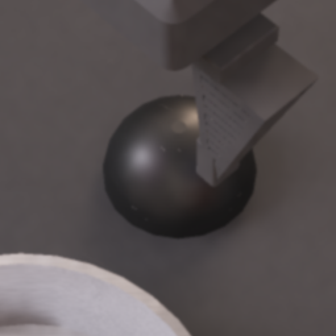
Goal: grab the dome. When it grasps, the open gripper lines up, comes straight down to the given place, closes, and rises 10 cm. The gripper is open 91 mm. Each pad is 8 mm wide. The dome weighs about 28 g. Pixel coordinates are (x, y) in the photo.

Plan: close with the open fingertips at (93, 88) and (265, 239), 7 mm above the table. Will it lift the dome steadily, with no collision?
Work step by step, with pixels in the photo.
Way in: clear.
The fingers overlap it by 21 mm from their tips.
Width at the pads: 53 mm
Once gripped, the pads press on it about 15° from head-on.
Weight: about 28 g
Center of mass: (179, 155), 1 mm horizontally from the middle of where it's gripped
The pads can hold that.
Answer: Yes
